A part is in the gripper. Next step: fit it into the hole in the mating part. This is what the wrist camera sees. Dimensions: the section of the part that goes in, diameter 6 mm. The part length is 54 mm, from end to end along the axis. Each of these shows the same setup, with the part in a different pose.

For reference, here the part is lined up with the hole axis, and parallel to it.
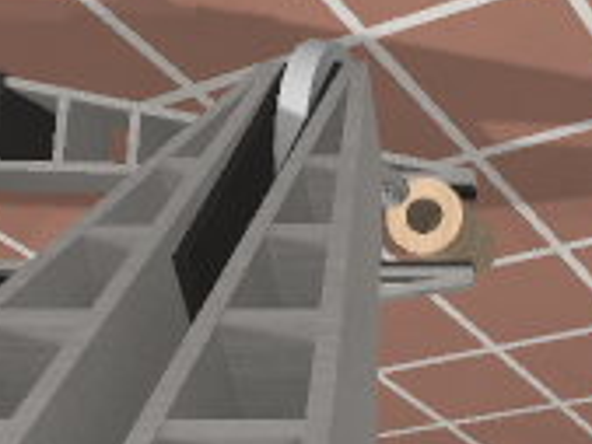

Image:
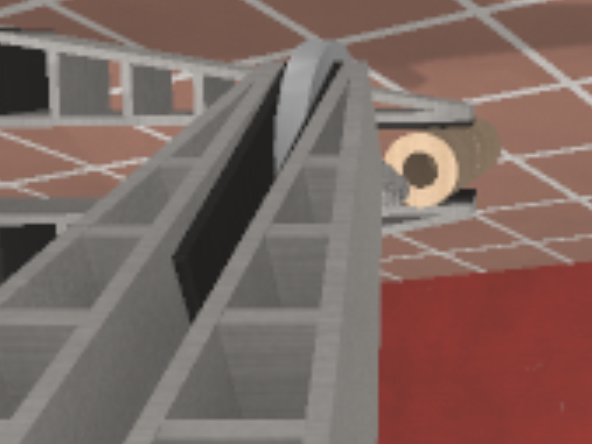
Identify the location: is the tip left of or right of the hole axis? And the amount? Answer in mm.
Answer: 2.1 mm right

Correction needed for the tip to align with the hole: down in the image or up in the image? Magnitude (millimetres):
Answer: 0.3 mm up

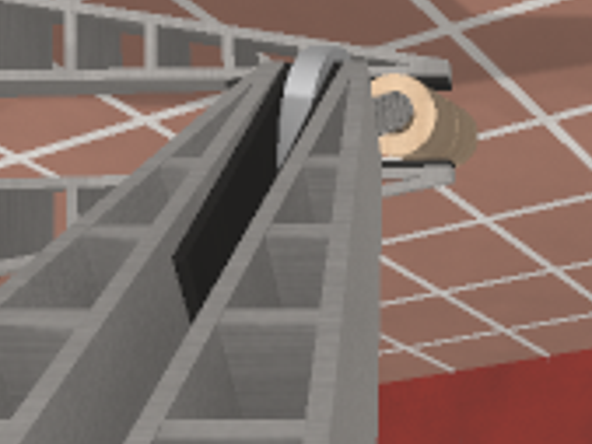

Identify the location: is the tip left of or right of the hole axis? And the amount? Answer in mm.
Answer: 2.3 mm right

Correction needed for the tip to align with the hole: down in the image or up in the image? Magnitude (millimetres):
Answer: 0.2 mm down

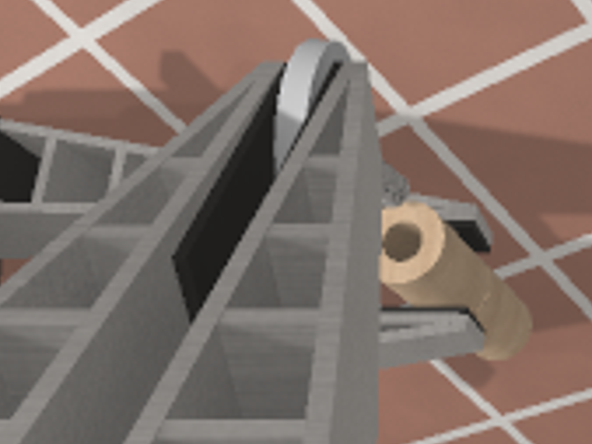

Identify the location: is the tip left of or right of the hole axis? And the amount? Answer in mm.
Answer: 0.8 mm left

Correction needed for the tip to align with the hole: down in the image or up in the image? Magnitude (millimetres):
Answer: 7.4 mm down

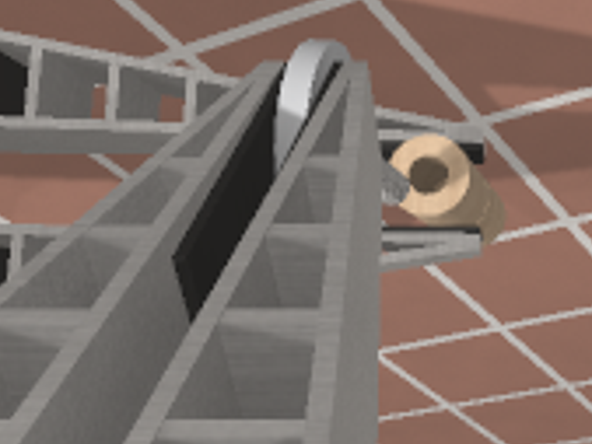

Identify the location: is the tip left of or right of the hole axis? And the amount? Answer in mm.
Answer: 3.9 mm left

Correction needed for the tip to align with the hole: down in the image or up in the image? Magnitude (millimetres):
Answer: 3.9 mm up

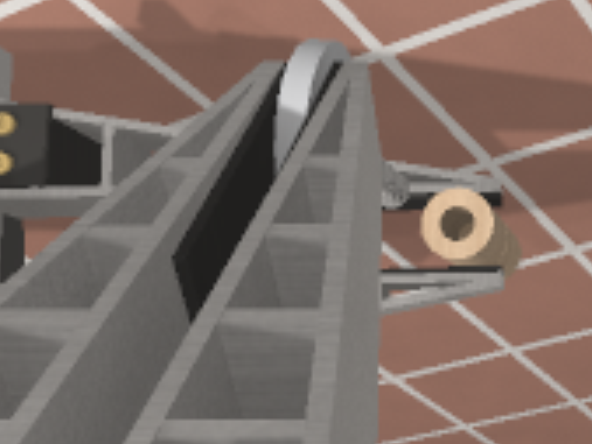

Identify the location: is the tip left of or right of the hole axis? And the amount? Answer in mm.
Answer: 4.4 mm left

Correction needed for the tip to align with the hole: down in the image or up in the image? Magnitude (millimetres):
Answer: 0.1 mm up

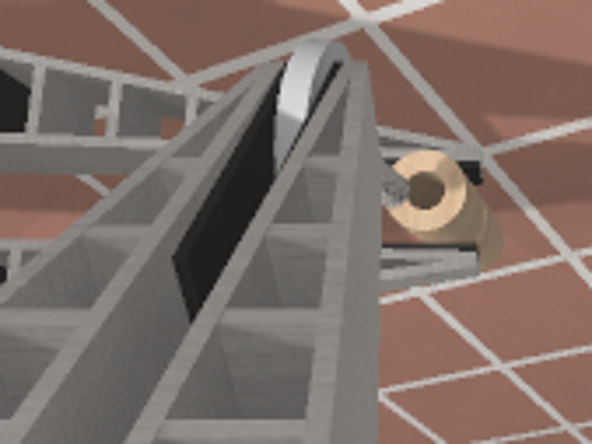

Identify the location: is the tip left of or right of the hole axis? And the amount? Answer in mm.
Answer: 3.1 mm left

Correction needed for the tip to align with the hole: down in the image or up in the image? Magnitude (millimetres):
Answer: 2.5 mm up

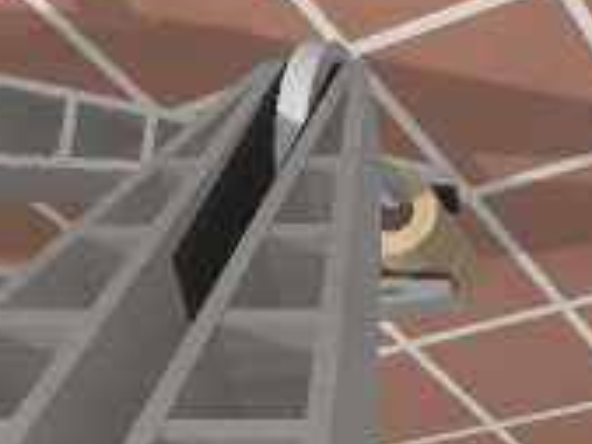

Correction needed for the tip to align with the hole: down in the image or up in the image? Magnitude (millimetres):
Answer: 3.3 mm down
